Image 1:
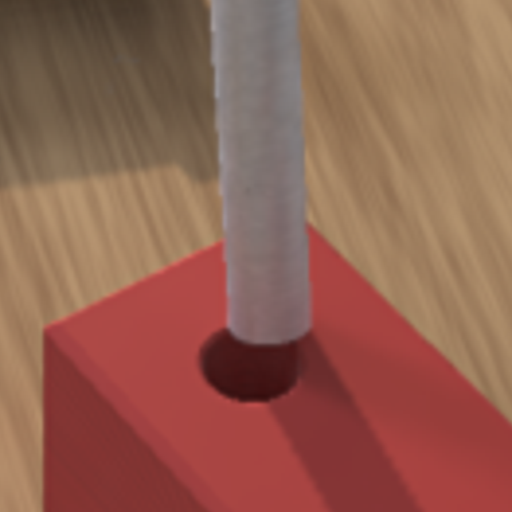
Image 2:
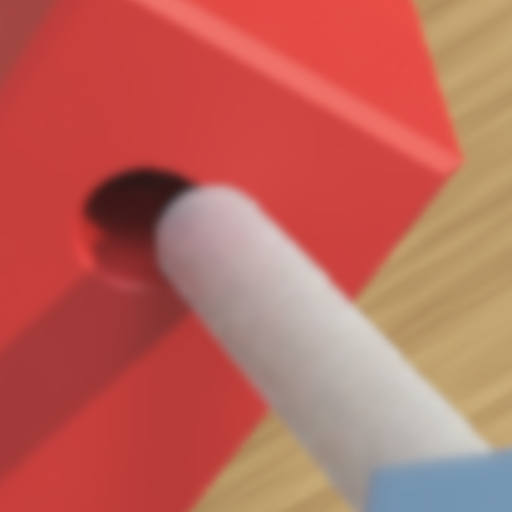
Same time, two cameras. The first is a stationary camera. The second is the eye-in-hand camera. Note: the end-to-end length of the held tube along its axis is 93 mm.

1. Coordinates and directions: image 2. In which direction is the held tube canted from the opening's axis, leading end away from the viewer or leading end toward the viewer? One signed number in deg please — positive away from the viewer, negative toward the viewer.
10.7
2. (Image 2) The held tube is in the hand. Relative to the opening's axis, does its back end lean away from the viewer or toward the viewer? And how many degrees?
10.7° toward
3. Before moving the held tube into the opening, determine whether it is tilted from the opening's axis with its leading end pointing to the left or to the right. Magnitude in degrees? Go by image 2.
13.9° left
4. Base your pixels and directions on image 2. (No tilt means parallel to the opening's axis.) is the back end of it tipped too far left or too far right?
right
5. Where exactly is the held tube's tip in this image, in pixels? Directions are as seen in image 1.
(270, 323)
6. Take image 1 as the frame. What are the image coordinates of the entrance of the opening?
(251, 362)
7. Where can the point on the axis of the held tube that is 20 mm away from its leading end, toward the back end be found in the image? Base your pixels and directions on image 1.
(262, 158)
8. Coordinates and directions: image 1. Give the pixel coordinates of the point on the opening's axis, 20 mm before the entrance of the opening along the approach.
(262, 231)
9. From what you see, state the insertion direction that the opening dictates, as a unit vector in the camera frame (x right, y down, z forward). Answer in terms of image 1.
[0.01, 0.59, 0.81]
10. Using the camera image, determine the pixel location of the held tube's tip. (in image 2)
(211, 240)
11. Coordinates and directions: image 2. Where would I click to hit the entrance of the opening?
(147, 230)
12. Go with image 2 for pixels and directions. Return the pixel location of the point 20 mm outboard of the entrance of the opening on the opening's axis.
(158, 375)
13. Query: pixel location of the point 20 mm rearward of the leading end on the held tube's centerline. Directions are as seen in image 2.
(291, 332)
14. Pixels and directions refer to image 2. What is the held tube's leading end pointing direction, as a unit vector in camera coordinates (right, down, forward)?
[-0.43, -0.42, 0.80]
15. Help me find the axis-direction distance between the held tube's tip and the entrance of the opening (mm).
1.5
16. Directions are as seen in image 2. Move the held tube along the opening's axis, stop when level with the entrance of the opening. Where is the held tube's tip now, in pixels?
(210, 230)
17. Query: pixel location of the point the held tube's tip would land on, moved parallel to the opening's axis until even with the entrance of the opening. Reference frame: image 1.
(269, 332)
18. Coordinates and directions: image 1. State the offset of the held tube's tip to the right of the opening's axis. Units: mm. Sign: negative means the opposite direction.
1.7
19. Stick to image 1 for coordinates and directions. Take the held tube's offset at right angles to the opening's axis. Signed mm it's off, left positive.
-1.7 mm
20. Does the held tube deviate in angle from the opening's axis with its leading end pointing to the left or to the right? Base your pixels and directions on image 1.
Right
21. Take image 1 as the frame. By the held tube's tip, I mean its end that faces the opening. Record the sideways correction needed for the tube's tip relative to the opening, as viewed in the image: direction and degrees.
Left, 6.6°
